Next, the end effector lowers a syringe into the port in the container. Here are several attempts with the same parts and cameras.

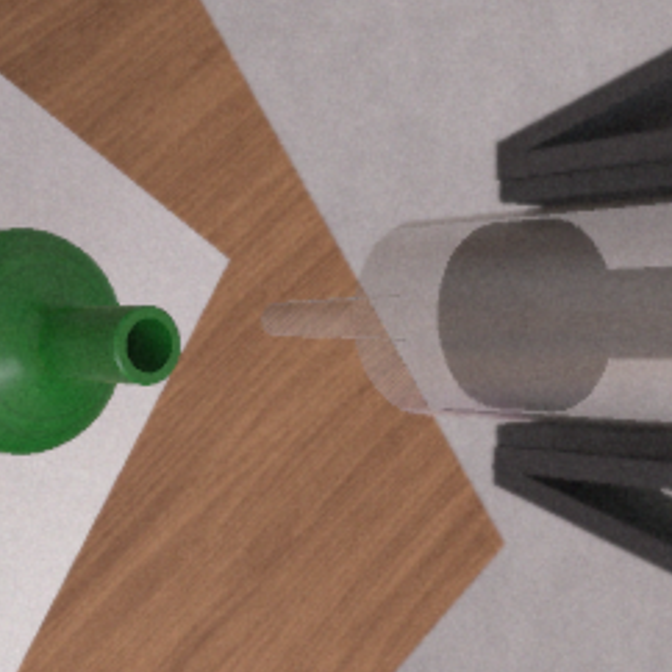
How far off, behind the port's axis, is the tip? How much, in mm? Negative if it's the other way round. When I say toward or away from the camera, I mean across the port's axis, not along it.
1.5

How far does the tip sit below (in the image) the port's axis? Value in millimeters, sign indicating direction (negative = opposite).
-3.6

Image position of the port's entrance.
(149, 345)

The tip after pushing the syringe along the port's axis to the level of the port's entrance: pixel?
(158, 319)

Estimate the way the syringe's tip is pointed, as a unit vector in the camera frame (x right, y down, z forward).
[-0.51, 0.01, 0.86]

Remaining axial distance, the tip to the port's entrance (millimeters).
24.5 mm

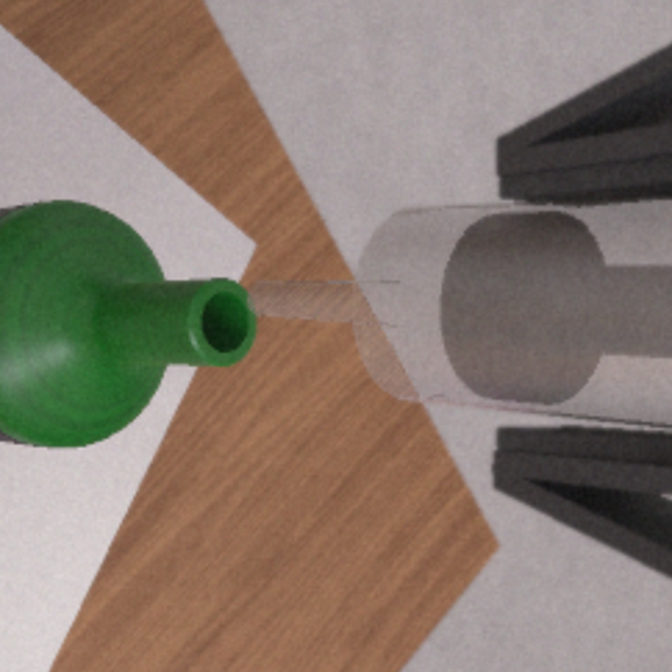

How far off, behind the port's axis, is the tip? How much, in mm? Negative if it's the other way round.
0.3

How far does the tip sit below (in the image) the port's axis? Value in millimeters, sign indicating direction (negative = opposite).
-2.7

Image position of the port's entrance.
(225, 322)

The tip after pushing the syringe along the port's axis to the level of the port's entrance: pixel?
(226, 299)

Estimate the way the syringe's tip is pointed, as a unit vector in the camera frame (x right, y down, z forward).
[-0.57, -0.04, 0.82]

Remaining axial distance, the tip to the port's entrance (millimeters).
6.1 mm

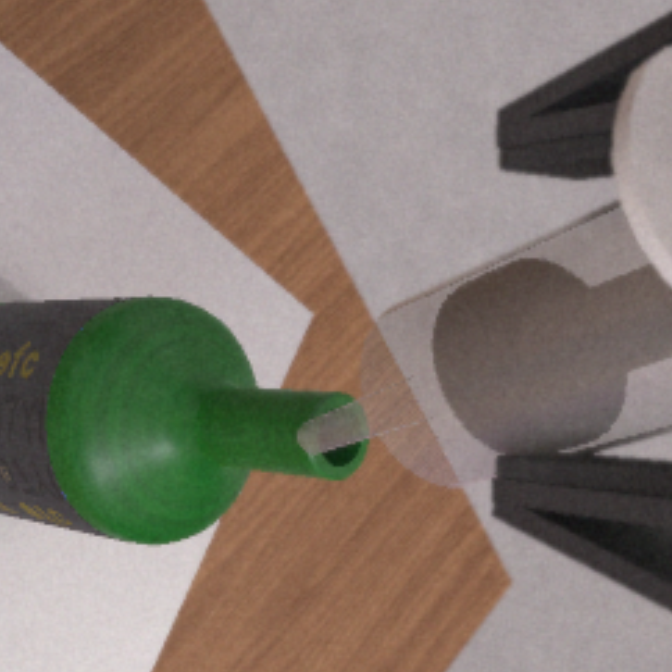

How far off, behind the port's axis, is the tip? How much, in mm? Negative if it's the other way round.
-6.0

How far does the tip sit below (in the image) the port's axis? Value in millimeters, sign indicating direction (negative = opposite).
0.5

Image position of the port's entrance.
(340, 436)

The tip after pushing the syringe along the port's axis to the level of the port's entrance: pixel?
(304, 437)

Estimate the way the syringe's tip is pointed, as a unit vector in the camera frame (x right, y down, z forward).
[-0.39, 0.29, 0.87]

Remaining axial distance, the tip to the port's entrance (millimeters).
1.1 mm

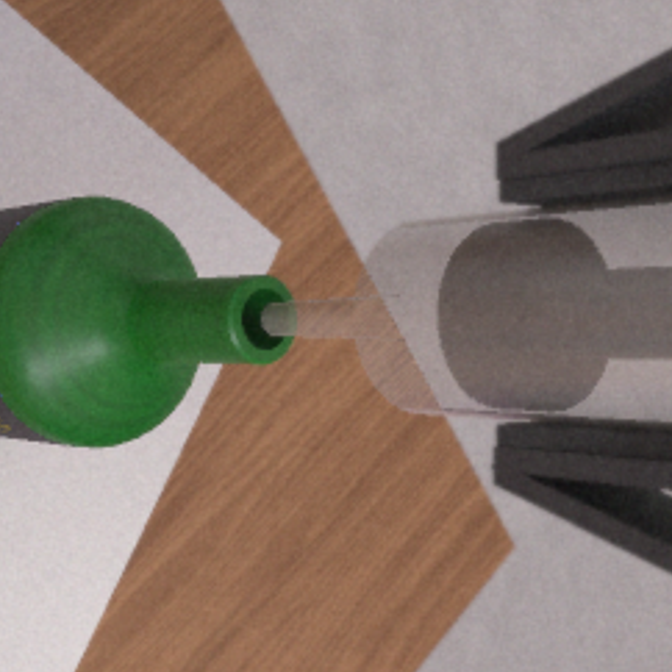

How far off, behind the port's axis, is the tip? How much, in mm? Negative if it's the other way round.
0.0

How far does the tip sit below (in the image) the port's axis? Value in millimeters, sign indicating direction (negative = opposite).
0.0

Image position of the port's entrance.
(265, 319)

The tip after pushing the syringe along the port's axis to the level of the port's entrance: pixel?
(265, 319)

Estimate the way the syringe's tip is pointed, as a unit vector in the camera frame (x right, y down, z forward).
[-0.51, 0.01, 0.86]

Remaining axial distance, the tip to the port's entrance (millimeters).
1.5 mm

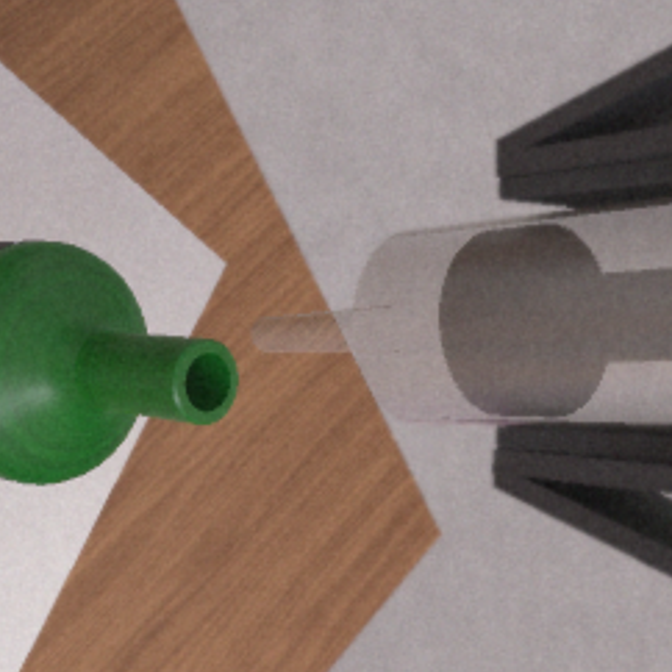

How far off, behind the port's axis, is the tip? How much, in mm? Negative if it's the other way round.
-0.8

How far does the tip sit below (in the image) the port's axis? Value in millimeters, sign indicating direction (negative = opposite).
-6.5

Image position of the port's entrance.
(208, 382)

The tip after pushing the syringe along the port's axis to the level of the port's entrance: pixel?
(207, 330)

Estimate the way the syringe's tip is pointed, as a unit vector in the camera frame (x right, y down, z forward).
[-0.55, 0.04, 0.83]

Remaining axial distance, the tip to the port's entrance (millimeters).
9.9 mm
